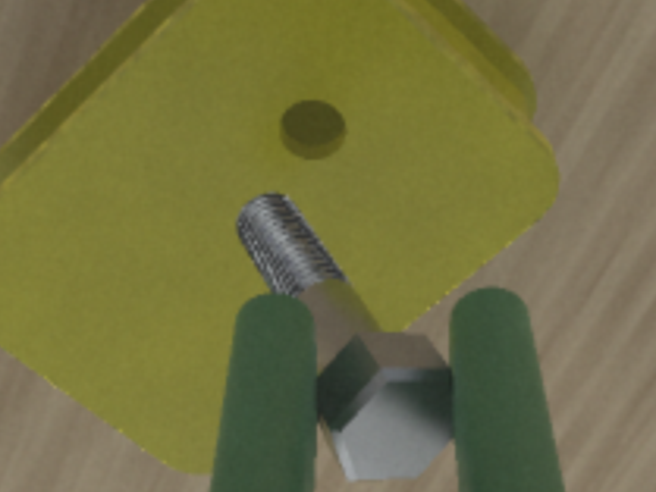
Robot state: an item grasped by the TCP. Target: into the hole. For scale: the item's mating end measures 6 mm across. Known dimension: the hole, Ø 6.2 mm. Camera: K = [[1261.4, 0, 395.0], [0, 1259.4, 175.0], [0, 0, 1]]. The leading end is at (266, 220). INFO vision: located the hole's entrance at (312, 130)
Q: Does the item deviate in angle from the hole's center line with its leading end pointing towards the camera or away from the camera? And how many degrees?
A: 3° away
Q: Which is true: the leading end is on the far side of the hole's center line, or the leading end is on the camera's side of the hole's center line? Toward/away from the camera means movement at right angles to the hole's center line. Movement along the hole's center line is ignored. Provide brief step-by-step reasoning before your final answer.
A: Leading end at (266, 220), hole at (312, 130)
Gap along the axis ≈ 7.4 mm
Pushed straight in, it lands at (271, 181)
Its miss has a component of 55.1 px away from the camera
Scale that way ≈ 9.49 px/mm
Offset = 55.1 / 9.49 = 5.8 mm
So: Far side
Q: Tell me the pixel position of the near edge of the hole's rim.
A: (316, 99)
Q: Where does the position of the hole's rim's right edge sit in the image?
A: (346, 133)
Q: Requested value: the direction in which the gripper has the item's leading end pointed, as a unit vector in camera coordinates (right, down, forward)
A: [-0.38, -0.43, 0.82]
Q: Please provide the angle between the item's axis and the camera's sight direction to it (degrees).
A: 33
